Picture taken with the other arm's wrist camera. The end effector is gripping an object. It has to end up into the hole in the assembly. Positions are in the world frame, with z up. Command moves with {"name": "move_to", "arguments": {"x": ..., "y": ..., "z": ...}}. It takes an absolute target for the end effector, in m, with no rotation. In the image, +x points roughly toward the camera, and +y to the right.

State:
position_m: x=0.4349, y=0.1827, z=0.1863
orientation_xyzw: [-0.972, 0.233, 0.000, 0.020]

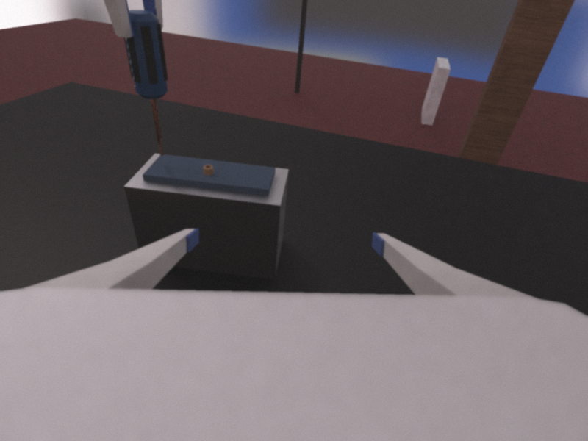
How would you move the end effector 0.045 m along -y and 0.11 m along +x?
{"name": "move_to", "arguments": {"x": 0.5449, "y": 0.1377, "z": 0.1863}}
